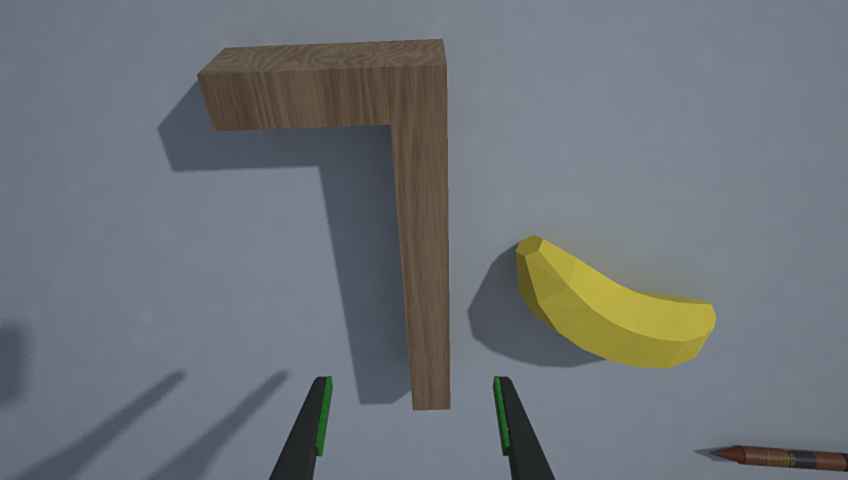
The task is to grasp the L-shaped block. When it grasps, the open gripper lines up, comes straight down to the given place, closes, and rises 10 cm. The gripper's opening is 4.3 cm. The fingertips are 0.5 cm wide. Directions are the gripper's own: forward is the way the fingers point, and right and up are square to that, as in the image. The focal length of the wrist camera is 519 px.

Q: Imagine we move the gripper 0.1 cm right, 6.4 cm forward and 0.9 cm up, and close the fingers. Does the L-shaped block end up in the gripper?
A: Yes.

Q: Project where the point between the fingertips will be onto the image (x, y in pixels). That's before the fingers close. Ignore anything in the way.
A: (416, 219)

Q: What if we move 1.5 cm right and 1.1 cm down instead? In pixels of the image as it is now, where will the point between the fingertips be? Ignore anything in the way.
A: (468, 405)

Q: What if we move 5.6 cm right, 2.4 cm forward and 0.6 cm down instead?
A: (591, 331)

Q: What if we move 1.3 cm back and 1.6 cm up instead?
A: (413, 382)
